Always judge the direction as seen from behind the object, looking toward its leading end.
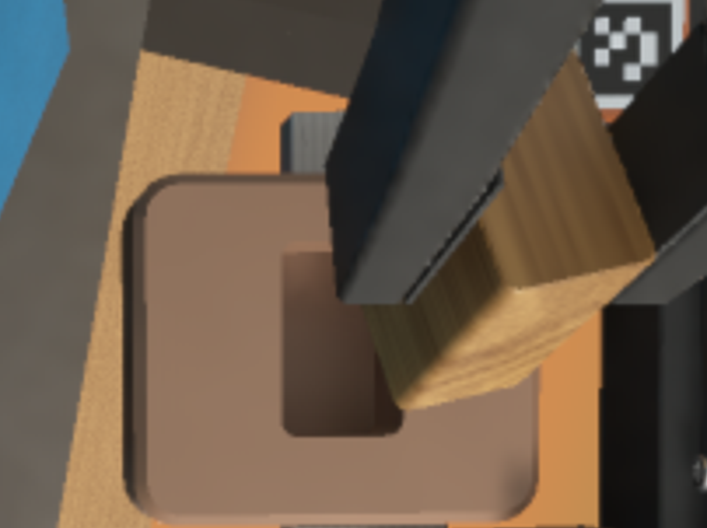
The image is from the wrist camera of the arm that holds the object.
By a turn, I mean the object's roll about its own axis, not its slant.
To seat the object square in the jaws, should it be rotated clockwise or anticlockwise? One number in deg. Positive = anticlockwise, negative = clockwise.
-13
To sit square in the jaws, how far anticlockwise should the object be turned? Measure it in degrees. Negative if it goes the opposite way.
-13
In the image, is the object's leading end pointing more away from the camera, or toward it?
Away
